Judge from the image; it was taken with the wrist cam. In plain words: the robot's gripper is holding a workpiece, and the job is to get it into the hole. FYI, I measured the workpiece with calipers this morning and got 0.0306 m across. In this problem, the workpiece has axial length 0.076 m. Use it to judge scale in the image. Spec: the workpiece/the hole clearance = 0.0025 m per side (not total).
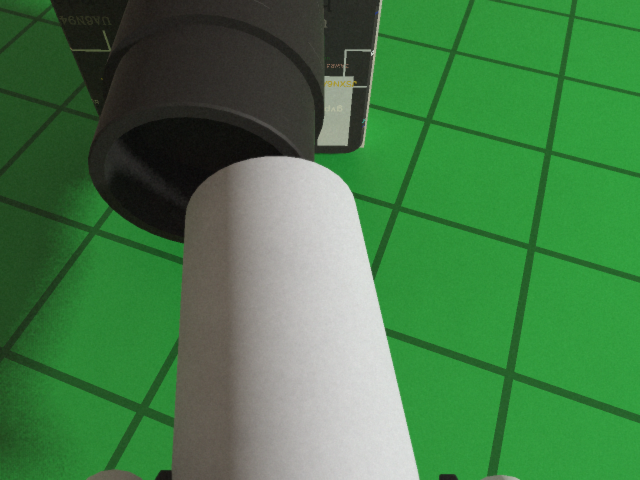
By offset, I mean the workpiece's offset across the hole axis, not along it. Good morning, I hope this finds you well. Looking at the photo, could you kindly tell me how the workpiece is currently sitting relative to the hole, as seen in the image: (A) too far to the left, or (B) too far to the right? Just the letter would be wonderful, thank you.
B
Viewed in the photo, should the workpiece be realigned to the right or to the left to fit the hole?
Left
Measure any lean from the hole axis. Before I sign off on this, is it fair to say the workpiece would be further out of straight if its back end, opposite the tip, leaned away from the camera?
No
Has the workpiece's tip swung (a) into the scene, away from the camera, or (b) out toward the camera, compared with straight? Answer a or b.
a
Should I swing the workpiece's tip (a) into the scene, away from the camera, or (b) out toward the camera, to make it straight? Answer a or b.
b
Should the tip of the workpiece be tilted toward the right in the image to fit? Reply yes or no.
yes
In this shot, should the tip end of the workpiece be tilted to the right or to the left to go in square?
It should be tilted to the right.
